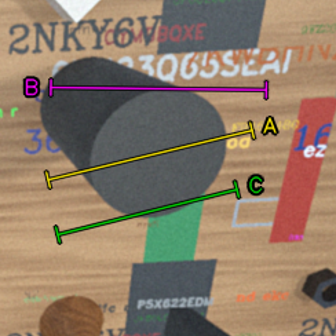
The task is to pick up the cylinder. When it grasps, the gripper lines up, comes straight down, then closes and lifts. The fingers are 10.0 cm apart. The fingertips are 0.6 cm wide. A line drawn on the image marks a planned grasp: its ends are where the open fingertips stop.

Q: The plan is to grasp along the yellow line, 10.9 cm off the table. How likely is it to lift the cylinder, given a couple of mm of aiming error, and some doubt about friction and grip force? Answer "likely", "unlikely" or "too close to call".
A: likely
